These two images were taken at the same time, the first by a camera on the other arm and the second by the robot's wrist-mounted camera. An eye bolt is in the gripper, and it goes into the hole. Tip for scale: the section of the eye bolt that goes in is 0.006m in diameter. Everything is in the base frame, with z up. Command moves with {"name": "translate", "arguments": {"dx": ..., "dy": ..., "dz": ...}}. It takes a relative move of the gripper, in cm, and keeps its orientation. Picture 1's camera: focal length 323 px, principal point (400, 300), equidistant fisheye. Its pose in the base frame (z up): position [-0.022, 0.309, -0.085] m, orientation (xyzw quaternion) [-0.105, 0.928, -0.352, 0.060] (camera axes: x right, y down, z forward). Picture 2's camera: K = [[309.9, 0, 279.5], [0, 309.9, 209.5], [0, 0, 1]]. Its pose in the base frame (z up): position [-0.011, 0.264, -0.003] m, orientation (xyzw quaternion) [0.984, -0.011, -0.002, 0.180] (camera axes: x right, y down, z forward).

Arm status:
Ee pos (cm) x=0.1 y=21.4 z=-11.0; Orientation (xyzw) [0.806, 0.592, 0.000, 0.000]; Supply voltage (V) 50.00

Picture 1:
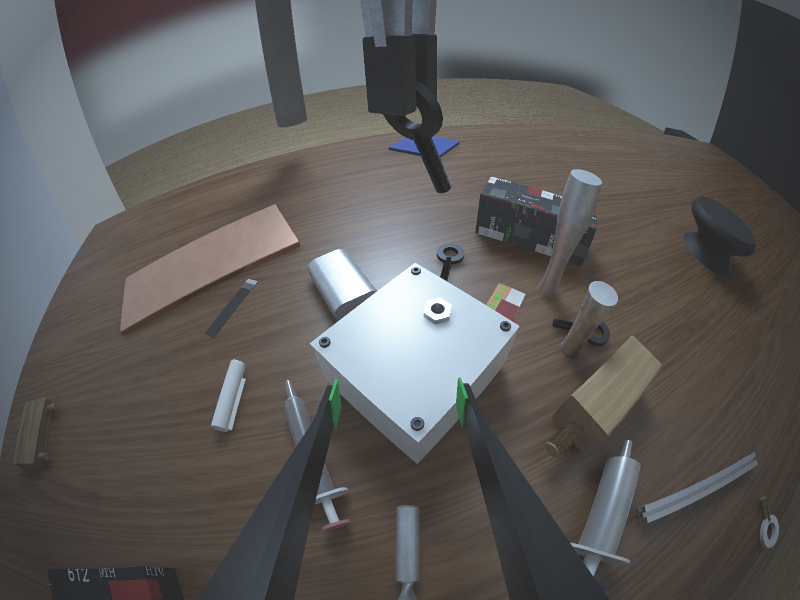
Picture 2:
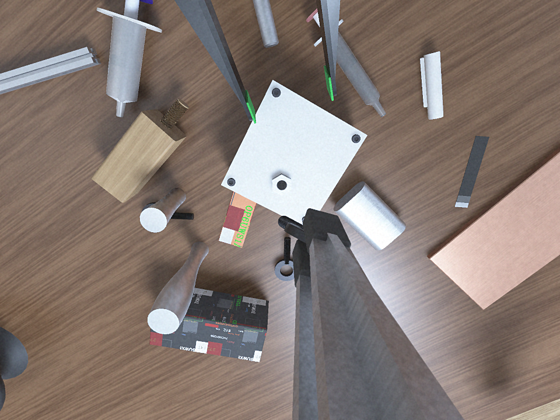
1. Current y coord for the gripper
21.4

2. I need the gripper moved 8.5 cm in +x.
{"name": "translate", "arguments": {"dx": 8.5, "dy": 0.0, "dz": 0.0}}

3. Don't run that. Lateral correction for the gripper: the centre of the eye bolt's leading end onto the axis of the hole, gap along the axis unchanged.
{"name": "translate", "arguments": {"dx": 0.0, "dy": -0.1, "dz": 0.0}}
